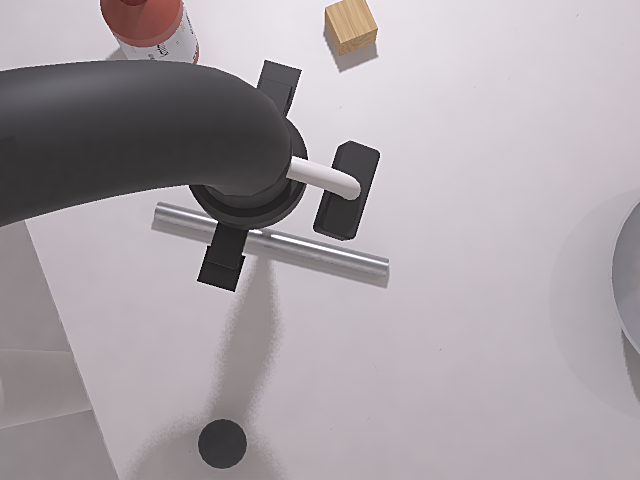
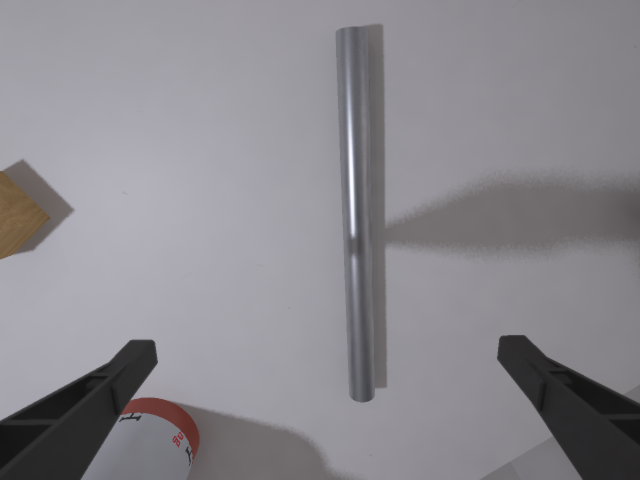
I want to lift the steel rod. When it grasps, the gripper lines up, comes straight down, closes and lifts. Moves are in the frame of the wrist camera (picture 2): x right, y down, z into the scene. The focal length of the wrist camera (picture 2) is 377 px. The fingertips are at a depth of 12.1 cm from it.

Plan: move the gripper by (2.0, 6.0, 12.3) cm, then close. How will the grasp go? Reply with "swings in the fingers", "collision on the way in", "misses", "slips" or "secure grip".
swings in the fingers

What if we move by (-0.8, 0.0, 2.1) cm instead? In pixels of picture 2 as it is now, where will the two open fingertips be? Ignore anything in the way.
(159, 335) and (449, 331)

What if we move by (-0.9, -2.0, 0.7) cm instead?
(140, 286) and (461, 281)

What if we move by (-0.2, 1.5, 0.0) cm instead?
(149, 398) and (490, 394)

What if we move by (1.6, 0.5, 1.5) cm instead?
(220, 353) and (523, 350)

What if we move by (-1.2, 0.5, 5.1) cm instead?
(178, 328) and (417, 325)

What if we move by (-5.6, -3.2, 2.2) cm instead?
(35, 250) and (321, 246)

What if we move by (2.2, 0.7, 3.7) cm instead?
(247, 342) and (508, 339)
